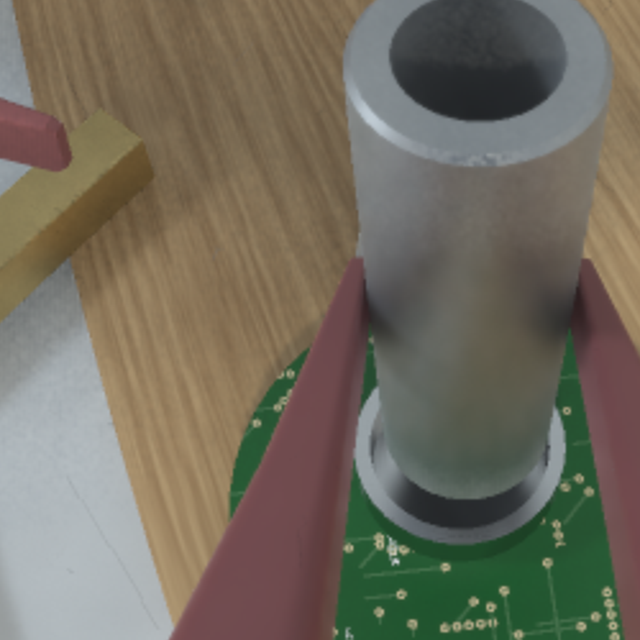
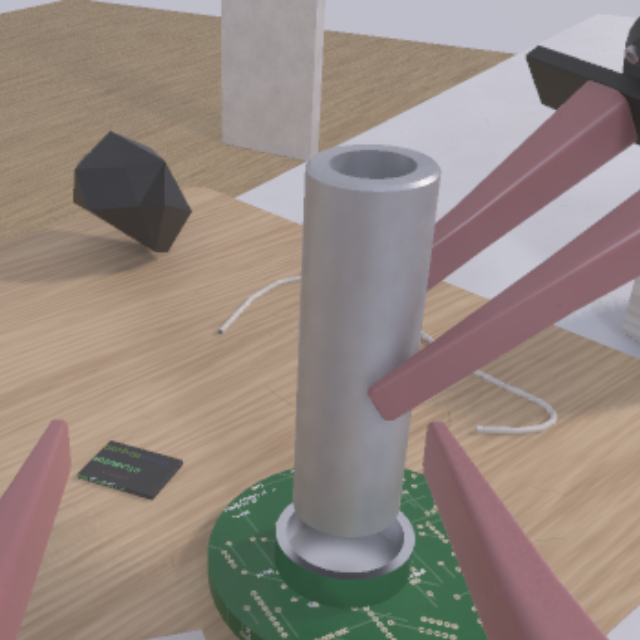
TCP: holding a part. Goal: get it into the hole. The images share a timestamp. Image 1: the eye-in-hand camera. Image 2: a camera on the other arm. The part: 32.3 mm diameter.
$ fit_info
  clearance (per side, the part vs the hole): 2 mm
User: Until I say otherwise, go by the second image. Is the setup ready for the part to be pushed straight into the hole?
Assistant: Yes. It's lined up and straight, so guide it straight in.
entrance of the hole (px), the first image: (459, 443)
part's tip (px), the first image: (466, 421)
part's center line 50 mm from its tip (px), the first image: (470, 288)
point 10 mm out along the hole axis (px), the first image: (460, 423)
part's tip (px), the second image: (345, 502)
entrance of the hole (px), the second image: (344, 532)
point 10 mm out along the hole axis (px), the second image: (347, 507)
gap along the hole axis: 11 mm
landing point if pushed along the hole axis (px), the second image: (343, 530)
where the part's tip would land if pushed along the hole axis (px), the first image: (465, 444)
